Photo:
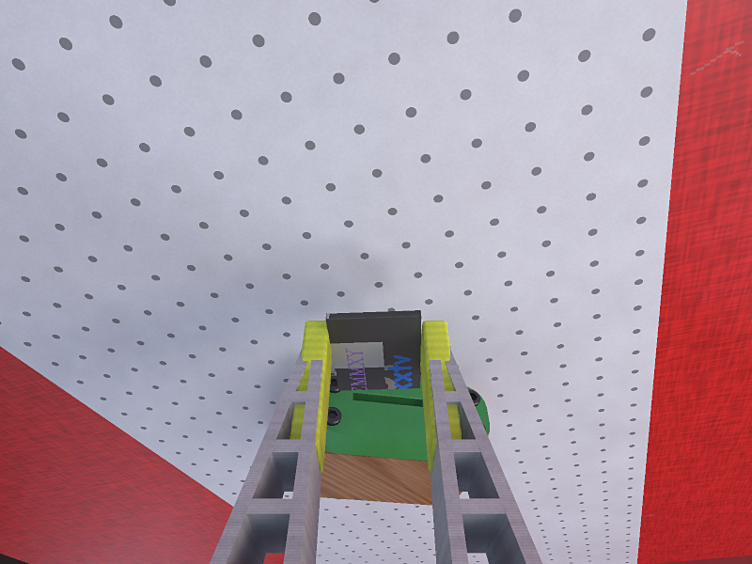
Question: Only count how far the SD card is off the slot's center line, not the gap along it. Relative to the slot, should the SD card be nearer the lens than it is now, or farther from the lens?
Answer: Farther

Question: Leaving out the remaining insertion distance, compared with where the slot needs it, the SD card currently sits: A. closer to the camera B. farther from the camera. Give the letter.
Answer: A

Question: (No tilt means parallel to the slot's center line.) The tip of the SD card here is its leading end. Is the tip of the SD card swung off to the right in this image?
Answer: Yes.

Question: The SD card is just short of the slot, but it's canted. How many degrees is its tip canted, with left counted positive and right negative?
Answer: -13.0°

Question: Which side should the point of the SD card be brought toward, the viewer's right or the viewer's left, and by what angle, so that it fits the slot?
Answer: The viewer's left, 13.0°

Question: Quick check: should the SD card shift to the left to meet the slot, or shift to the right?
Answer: It should shift to the right.

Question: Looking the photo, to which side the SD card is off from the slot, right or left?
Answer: Left
